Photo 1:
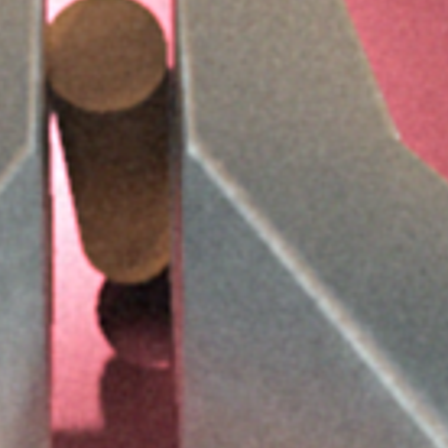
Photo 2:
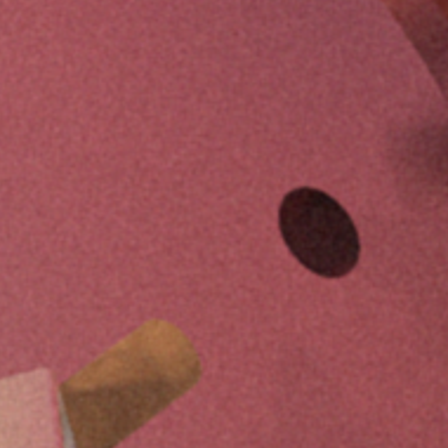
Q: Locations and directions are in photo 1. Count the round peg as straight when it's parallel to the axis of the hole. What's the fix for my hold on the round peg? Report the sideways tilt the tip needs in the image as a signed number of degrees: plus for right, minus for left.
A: -2°
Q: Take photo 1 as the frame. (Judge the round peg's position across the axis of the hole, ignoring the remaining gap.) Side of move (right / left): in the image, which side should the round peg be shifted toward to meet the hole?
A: Right
